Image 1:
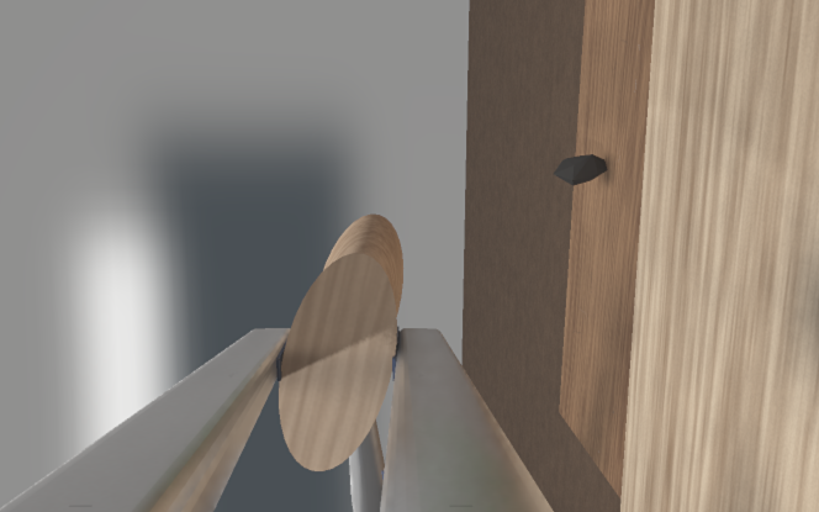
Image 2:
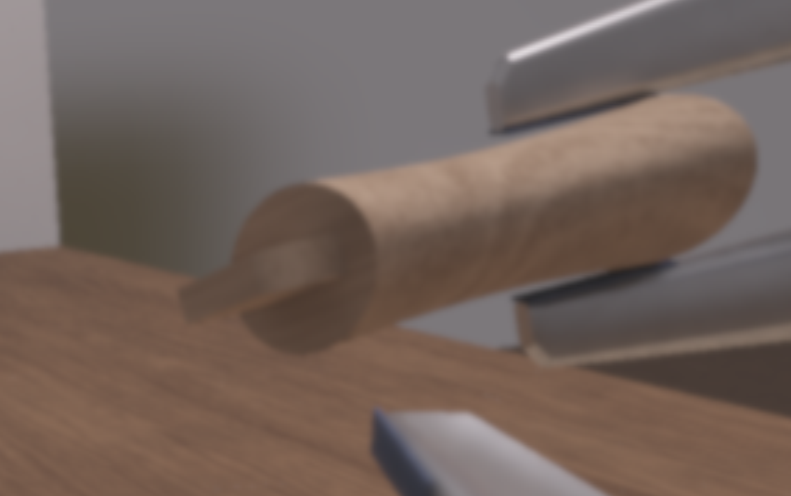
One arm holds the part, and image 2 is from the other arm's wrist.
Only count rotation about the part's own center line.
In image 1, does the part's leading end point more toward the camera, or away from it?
away

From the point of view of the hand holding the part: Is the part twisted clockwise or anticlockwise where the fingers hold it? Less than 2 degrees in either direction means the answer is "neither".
clockwise

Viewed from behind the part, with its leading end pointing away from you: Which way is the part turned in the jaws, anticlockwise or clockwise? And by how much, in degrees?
clockwise, 14 degrees
